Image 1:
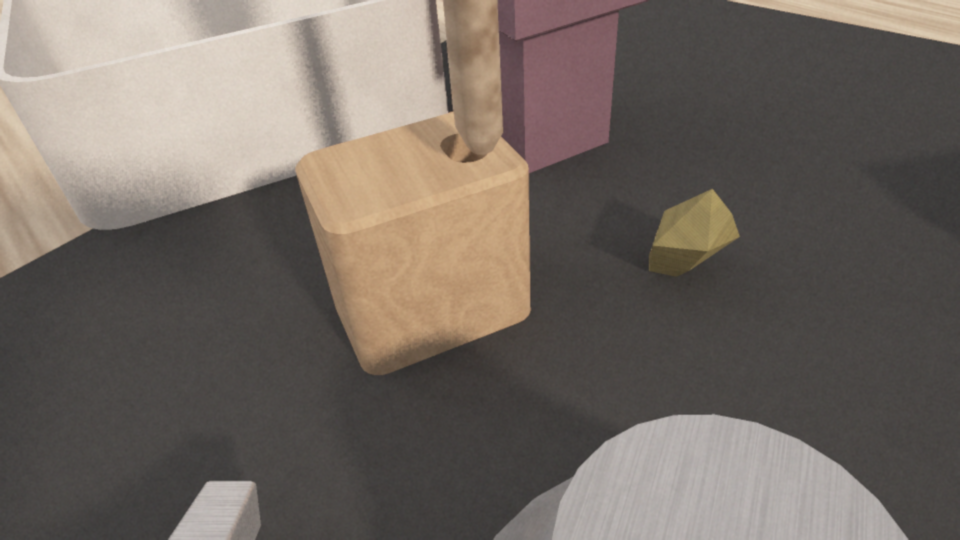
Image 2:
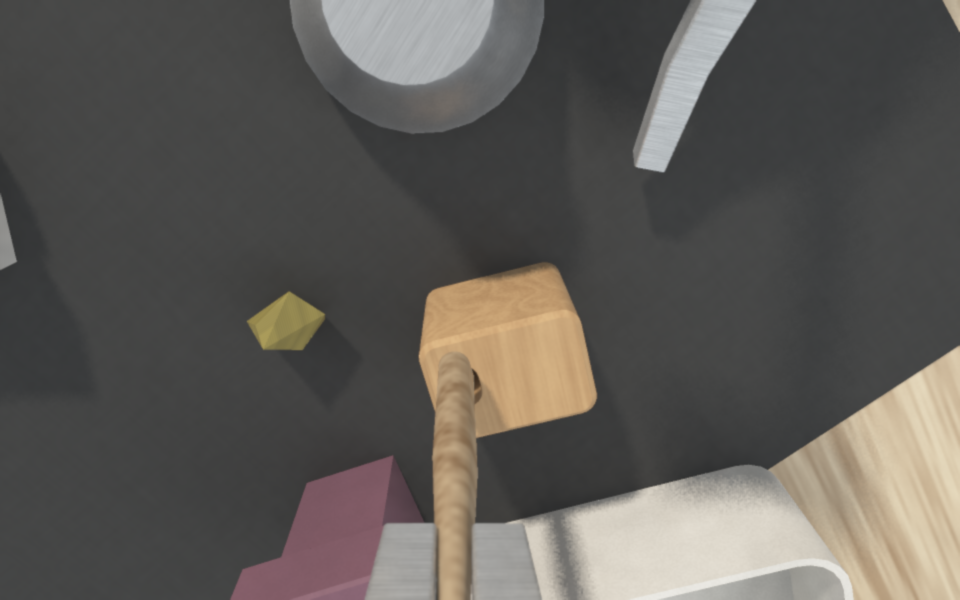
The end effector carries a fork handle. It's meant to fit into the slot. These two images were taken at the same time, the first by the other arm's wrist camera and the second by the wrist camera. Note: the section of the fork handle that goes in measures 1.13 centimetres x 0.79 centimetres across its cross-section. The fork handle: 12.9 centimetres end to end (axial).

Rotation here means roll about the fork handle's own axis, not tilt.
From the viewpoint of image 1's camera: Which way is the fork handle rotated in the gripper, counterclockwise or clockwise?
Counterclockwise

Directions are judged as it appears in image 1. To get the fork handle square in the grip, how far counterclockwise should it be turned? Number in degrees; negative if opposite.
-15

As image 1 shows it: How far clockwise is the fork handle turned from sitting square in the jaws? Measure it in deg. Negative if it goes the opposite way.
-15
